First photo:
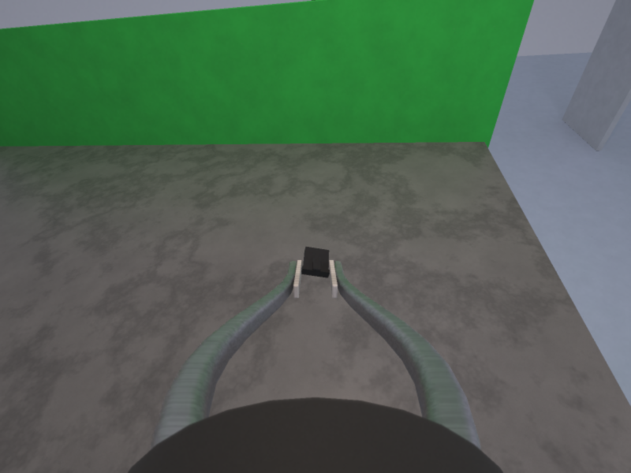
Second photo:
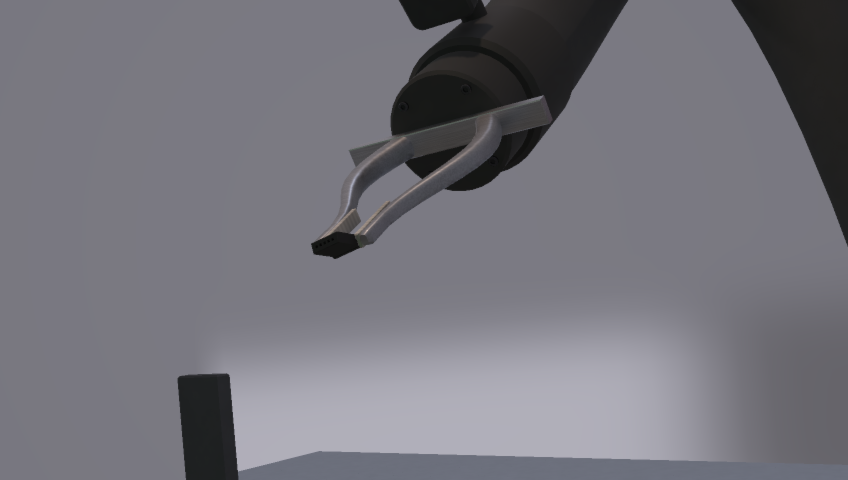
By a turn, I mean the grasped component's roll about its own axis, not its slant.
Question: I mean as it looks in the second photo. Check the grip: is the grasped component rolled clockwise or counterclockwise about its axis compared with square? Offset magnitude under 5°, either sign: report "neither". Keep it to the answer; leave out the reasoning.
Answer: counterclockwise
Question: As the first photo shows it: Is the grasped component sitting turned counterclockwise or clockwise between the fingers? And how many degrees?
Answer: clockwise, 10°
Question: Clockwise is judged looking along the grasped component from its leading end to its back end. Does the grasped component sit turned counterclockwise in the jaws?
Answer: yes
